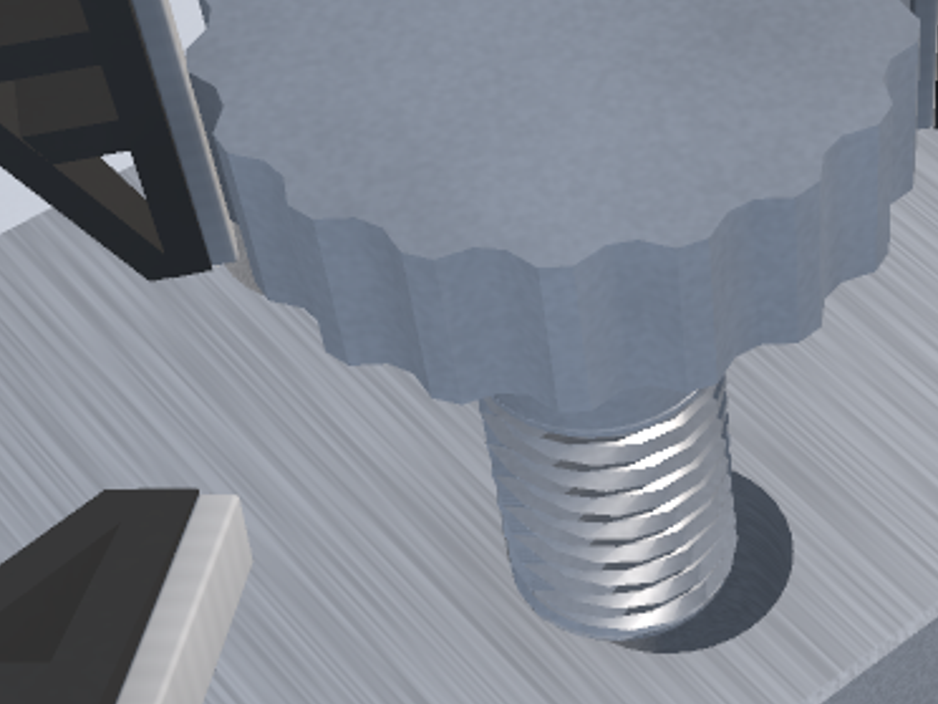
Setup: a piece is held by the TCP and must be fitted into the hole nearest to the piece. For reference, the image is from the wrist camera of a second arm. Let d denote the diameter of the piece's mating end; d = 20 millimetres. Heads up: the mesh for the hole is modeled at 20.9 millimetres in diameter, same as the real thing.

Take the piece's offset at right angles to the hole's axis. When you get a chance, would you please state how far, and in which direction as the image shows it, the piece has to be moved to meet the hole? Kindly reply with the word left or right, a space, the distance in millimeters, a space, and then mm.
right 4 mm

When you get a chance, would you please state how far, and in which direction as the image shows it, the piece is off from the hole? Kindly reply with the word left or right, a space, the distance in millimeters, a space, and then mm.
left 4 mm
